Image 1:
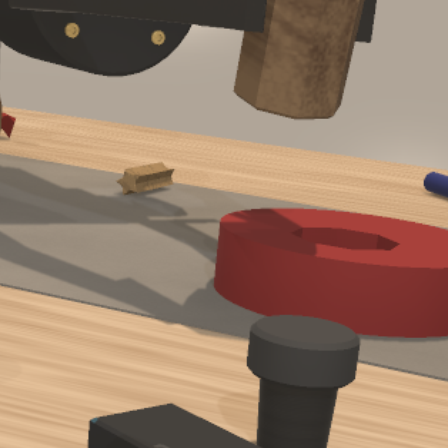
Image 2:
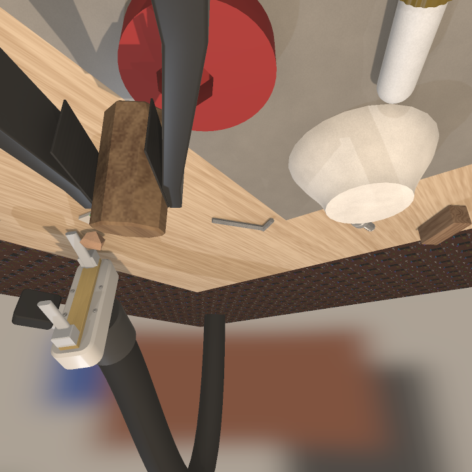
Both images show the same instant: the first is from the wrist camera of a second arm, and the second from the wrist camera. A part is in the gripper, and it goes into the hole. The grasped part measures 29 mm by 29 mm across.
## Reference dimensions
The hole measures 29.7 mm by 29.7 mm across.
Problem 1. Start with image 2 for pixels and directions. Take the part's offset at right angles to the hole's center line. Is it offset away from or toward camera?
Toward
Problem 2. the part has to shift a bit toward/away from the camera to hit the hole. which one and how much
away, 9 mm
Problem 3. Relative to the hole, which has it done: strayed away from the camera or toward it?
toward
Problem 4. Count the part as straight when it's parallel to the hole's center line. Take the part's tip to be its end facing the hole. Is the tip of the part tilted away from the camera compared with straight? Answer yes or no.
no
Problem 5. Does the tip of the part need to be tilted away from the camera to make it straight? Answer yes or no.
yes
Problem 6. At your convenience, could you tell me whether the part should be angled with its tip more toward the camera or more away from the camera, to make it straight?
Away
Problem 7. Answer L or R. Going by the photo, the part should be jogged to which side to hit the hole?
R
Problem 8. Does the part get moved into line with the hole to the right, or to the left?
right
